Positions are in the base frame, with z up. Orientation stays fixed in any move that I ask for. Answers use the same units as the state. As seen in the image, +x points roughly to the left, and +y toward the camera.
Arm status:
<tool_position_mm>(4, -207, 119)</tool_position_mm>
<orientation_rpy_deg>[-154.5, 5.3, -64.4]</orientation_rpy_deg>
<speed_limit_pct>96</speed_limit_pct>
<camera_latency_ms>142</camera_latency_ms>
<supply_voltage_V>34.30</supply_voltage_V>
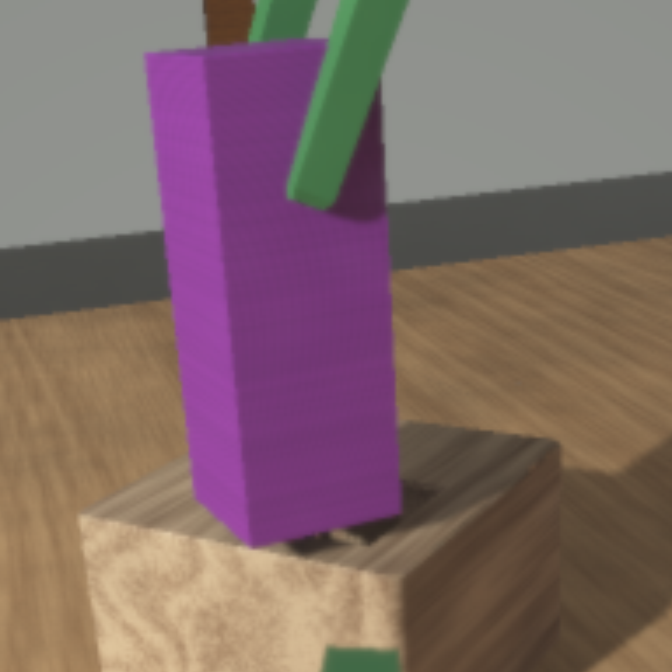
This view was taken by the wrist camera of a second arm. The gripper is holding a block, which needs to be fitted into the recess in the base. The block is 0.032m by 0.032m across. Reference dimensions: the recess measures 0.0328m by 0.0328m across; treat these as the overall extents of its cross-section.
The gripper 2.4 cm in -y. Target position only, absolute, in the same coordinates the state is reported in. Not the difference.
(4, -231, 119)
